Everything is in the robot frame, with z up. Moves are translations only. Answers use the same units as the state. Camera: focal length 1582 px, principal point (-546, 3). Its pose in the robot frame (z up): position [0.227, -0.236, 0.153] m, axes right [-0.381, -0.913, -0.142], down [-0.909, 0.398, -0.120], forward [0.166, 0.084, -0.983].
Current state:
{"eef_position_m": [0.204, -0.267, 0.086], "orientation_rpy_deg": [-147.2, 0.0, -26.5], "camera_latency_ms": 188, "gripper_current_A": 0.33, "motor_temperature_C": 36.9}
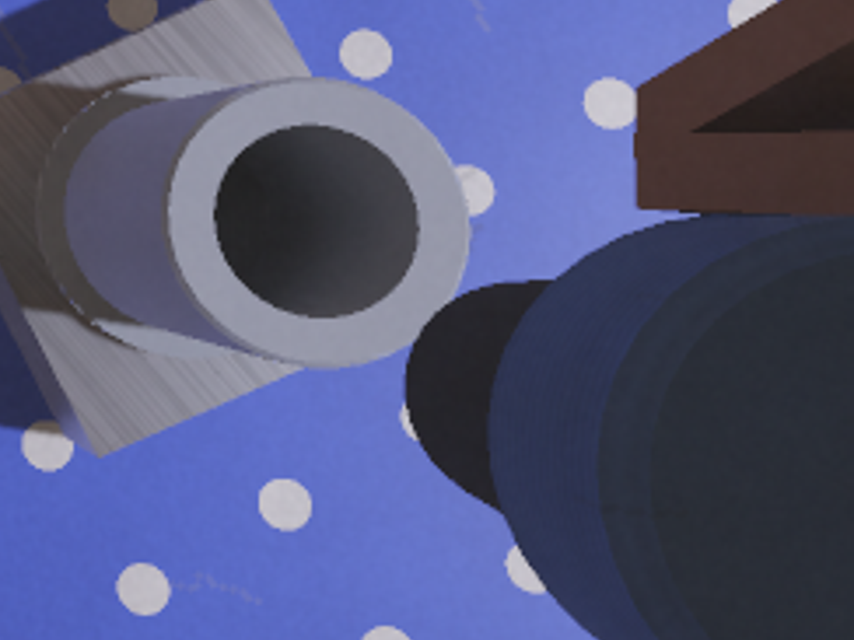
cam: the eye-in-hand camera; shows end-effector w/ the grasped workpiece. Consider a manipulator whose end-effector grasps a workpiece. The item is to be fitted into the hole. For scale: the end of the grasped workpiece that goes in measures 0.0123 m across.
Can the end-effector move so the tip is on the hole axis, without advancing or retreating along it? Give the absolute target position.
[0.210, -0.272, 0.086]
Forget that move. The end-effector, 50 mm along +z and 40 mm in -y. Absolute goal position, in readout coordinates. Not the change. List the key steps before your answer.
Now at [0.204, -0.267, 0.086]
Move by [0.000, -0.040, 0.050]
x: 0.204 + 0.000 = 0.204
y: -0.267 - 0.040 = -0.307
z: 0.086 + 0.050 = 0.136
Answer: [0.204, -0.307, 0.136]
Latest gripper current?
0.33 A
